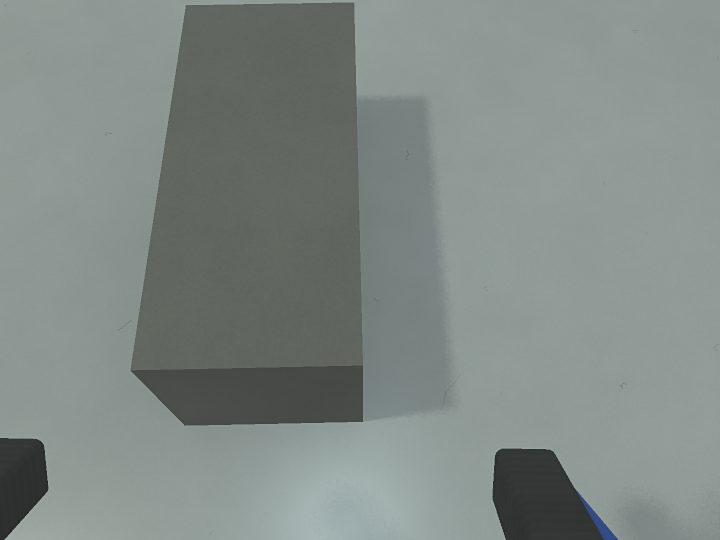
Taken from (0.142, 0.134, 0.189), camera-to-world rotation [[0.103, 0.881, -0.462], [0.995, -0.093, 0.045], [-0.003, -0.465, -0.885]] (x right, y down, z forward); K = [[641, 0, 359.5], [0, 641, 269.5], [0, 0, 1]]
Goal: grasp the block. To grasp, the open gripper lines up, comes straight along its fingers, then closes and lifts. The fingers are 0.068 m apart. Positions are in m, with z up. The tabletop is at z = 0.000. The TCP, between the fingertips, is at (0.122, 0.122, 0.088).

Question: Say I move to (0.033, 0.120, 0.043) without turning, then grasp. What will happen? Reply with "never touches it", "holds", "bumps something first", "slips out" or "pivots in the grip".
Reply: holds

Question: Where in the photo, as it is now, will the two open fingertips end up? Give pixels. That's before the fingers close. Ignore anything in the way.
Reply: (150, 172) and (394, 175)

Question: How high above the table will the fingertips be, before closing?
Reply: 0.043 m

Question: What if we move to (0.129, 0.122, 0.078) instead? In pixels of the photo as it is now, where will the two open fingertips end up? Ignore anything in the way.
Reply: (70, 521) and (490, 531)
